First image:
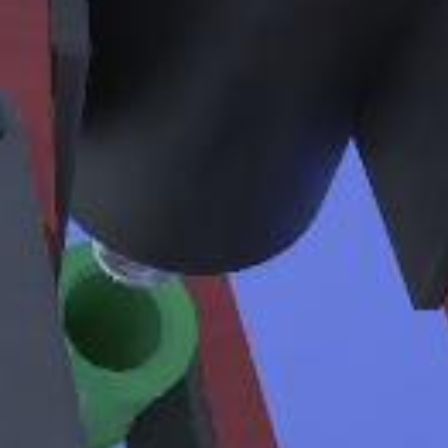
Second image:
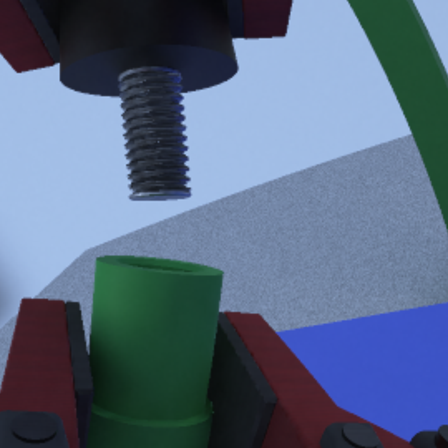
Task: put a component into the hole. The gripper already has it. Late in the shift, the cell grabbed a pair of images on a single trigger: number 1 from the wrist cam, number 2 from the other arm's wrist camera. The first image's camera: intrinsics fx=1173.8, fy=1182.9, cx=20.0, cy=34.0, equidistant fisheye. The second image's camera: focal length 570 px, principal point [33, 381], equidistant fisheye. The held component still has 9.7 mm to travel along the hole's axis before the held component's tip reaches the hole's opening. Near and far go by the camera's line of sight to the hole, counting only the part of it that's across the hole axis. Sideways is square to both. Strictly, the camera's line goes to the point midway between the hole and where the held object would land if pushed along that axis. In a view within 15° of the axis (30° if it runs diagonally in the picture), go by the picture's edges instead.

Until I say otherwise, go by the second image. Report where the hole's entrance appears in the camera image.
[159, 264]

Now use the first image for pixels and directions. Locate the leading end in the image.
[138, 247]

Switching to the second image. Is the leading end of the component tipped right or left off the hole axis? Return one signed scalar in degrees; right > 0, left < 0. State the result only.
8

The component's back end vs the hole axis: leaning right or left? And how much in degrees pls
Left, 8 deg

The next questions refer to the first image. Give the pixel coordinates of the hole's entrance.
[116, 318]

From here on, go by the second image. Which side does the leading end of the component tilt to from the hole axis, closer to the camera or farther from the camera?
Closer

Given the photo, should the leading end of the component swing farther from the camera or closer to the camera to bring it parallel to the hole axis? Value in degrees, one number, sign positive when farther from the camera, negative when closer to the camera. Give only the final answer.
4

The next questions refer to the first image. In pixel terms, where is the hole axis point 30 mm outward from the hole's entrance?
[232, 190]

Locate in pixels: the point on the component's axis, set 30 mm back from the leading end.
[211, 65]

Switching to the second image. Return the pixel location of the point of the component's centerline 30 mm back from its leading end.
[142, 15]

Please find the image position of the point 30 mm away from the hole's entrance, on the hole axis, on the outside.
[174, 63]

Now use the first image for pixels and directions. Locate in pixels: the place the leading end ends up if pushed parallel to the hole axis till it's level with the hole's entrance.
[106, 284]

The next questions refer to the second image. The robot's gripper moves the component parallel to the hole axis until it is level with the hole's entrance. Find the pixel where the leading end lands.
[155, 261]

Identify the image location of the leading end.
[160, 198]

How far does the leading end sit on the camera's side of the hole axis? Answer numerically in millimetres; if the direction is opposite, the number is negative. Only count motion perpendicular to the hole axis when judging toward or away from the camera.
-3.9

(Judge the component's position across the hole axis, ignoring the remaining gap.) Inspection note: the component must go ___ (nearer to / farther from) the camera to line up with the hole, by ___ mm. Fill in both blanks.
Nearer to, 3.9 mm

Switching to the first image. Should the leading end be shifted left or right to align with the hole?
Right

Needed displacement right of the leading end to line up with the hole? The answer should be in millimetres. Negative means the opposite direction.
3.2
